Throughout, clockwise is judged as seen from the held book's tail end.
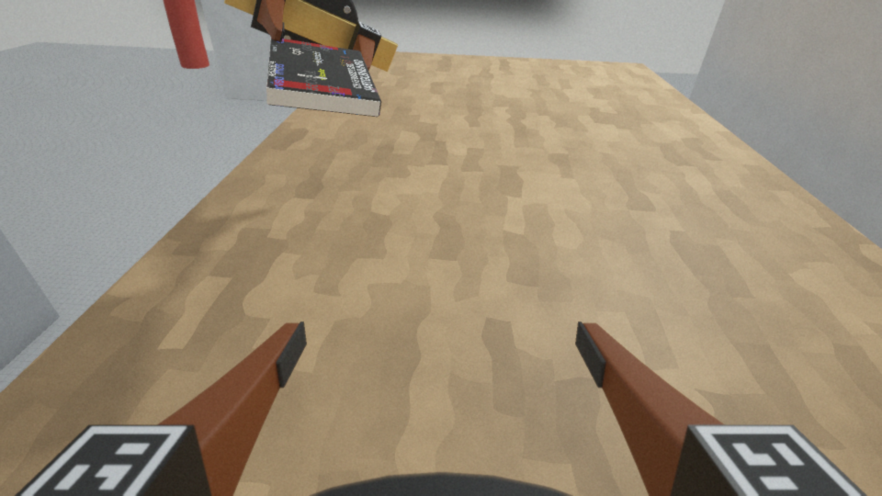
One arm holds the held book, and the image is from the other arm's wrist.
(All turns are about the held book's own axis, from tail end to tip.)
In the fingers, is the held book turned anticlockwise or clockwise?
Clockwise
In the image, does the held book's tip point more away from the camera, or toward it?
Toward
